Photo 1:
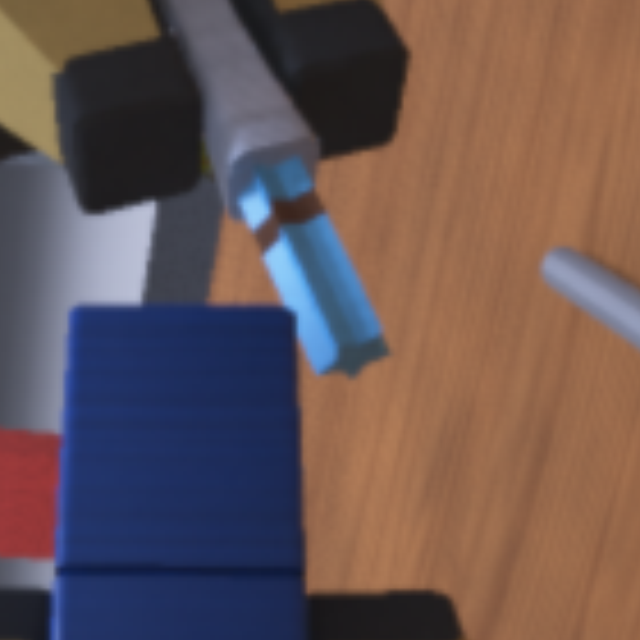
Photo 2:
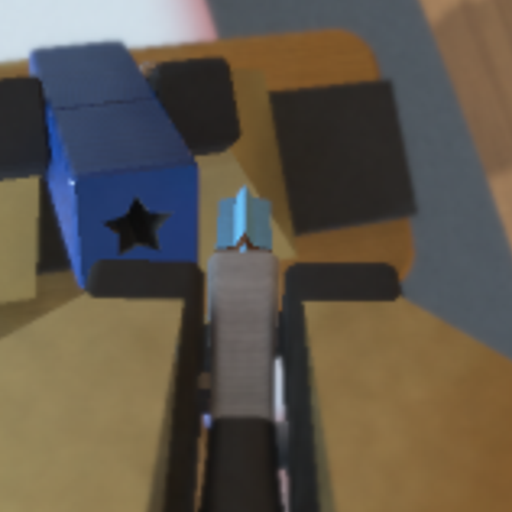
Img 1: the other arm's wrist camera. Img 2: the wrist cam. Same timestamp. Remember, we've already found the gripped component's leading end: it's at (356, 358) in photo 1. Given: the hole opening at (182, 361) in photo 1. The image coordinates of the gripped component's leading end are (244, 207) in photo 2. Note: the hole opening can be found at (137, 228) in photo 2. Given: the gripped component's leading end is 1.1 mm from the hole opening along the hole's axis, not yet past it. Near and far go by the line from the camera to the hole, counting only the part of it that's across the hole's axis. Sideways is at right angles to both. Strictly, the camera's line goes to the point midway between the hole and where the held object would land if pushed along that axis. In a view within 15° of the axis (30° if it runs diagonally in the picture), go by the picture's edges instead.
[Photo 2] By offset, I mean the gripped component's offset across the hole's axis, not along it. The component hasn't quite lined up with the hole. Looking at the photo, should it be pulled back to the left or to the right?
It should be pulled back to the left.
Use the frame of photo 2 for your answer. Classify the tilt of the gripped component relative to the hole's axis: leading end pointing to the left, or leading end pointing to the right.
right
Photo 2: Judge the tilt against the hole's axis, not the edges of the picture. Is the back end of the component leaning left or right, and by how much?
Left, 16°
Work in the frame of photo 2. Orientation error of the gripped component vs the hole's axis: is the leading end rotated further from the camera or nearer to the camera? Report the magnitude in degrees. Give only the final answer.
further, 9 deg
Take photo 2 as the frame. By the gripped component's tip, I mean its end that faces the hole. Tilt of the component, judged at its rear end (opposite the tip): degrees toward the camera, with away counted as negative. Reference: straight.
9°
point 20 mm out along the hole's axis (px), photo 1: (185, 87)
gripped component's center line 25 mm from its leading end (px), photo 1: (212, 53)
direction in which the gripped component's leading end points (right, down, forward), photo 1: [0.31, 0.82, -0.49]
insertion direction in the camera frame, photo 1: [-0.01, 0.87, -0.49]
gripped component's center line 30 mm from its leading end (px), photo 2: (242, 429)
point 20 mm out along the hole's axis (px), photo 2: (198, 363)
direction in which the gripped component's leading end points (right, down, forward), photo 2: [-0.02, -0.41, 0.91]
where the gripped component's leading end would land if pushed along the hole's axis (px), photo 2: (240, 201)
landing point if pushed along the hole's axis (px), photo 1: (357, 375)
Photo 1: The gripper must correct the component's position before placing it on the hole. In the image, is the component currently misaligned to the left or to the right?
To the right
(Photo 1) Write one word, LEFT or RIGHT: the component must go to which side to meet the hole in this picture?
LEFT
